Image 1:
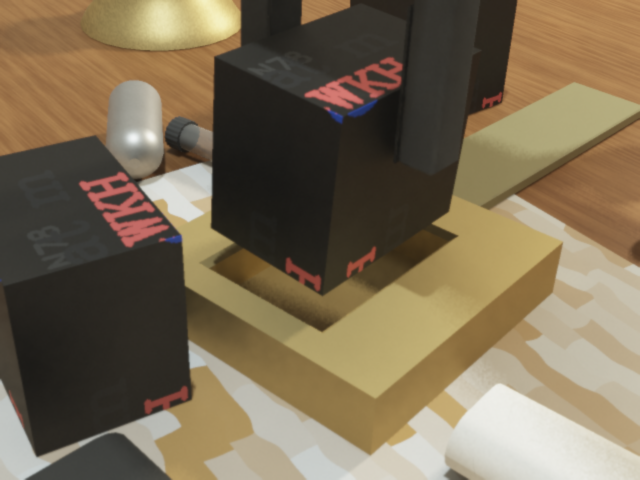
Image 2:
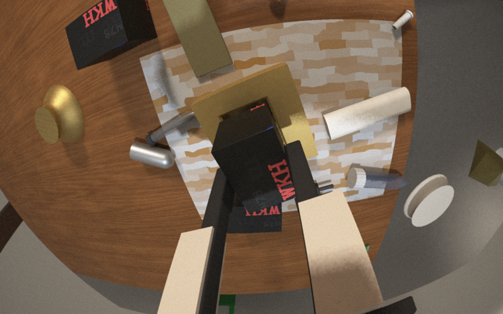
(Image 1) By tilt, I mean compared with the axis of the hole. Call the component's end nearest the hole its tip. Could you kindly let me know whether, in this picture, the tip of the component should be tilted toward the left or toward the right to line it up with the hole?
The tip should be tilted toward the right.
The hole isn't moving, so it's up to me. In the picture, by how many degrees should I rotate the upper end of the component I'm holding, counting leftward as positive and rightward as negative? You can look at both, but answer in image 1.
3.2°
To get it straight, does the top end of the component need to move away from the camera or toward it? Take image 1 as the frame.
Away
